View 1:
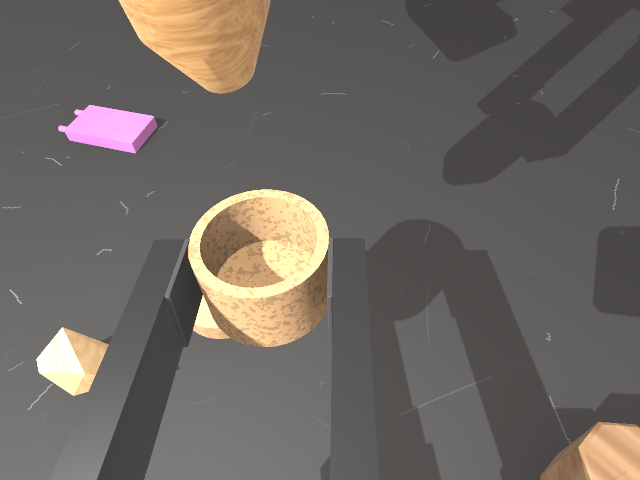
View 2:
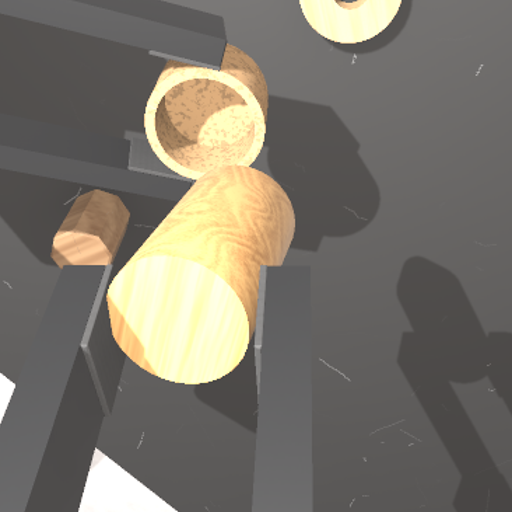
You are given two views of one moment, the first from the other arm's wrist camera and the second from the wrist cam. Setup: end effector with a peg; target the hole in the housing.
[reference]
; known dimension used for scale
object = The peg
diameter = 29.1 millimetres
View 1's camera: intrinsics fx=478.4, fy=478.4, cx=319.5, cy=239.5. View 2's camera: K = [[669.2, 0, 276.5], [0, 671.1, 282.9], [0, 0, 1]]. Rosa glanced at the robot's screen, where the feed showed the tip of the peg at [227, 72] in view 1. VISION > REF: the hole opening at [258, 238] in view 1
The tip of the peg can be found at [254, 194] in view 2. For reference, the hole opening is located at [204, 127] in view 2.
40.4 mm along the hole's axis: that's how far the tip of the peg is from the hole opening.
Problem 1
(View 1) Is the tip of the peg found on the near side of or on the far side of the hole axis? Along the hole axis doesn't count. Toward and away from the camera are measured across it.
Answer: far side
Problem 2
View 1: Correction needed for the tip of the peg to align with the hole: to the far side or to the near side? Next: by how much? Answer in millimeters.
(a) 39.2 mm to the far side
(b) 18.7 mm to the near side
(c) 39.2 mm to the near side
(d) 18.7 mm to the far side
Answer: b
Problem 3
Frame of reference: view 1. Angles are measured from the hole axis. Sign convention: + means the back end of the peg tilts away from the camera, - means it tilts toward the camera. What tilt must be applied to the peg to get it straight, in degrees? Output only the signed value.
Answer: +9.9
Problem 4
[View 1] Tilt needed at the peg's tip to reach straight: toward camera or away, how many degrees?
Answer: Toward, 9.9°
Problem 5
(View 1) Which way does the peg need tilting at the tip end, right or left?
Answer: Left
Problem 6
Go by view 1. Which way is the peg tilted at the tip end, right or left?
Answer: Right
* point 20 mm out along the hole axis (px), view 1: [247, 187]
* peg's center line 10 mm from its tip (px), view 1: [213, 37]
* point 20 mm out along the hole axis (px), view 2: [197, 155]
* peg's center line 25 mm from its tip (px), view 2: [232, 231]
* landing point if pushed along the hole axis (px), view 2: [261, 132]
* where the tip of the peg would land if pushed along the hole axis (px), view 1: [252, 192]
